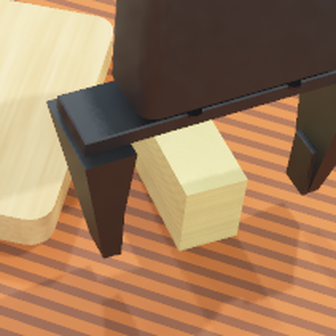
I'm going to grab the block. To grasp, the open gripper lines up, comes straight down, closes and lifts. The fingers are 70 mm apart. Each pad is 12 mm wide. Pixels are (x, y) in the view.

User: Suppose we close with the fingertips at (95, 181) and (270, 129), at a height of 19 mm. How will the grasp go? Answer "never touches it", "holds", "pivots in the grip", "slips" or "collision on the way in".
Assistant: holds
